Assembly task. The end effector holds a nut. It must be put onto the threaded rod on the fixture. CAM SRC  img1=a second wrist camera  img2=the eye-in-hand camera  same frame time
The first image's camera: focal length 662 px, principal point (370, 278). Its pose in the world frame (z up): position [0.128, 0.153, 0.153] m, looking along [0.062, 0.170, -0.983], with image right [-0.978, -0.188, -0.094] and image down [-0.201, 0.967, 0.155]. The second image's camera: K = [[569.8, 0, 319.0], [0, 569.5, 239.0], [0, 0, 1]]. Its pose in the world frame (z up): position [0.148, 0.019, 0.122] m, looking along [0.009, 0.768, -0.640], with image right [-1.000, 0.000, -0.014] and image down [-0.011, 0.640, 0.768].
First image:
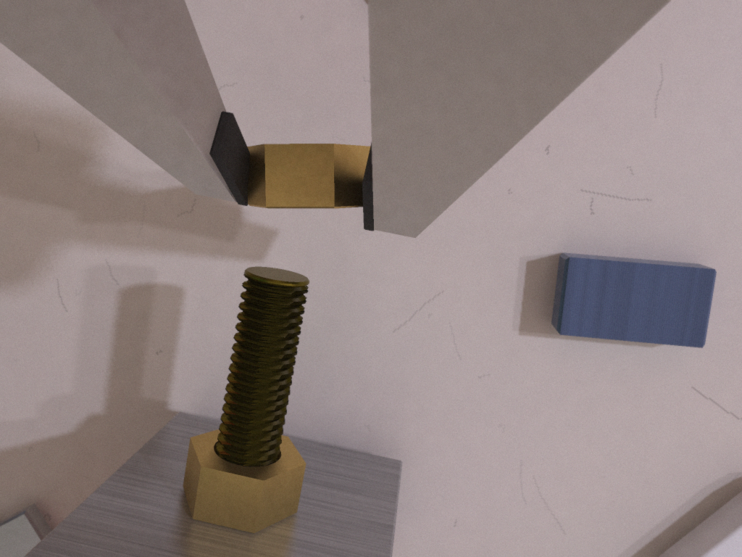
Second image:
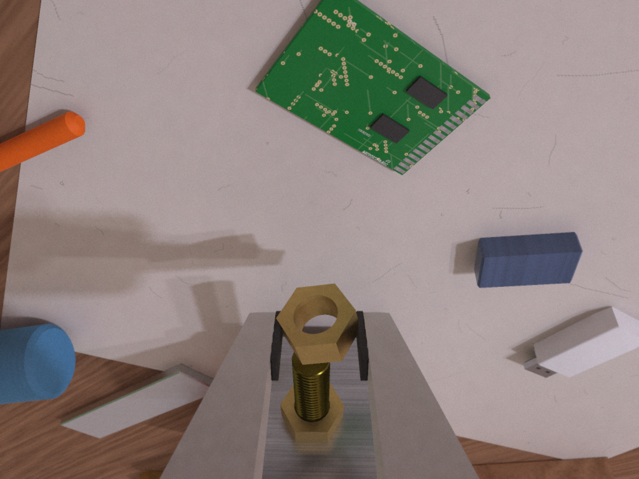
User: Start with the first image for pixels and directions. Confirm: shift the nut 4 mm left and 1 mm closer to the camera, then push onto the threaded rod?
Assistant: No. Tilt the nut's back end 11° right and 2° closer to the camera, pivoting on its leading end. Then make that move, and slide it straight on.
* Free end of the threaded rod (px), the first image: (277, 274)
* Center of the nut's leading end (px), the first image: (310, 206)
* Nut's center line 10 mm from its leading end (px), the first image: (309, 147)
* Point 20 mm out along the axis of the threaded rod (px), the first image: (296, 160)
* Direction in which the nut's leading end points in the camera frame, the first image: [0.00, 0.99, 0.15]
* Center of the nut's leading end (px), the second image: (322, 333)
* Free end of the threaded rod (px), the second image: (310, 358)
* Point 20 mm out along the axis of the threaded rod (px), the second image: (310, 323)
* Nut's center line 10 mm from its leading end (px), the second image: (315, 314)
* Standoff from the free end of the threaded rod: 13 mm
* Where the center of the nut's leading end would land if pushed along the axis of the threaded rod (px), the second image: (322, 354)
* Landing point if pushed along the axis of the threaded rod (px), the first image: (297, 276)
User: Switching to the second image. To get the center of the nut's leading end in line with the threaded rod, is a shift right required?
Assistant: No
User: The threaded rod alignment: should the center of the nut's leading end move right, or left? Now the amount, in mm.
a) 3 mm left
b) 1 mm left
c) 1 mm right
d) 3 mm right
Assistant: a
